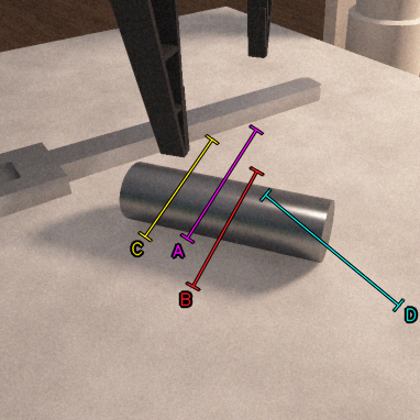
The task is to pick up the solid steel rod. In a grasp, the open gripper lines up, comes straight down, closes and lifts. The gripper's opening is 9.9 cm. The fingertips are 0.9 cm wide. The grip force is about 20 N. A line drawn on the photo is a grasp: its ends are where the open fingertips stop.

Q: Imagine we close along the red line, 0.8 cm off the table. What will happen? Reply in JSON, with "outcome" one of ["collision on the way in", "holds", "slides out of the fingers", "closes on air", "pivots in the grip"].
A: {"outcome": "holds"}
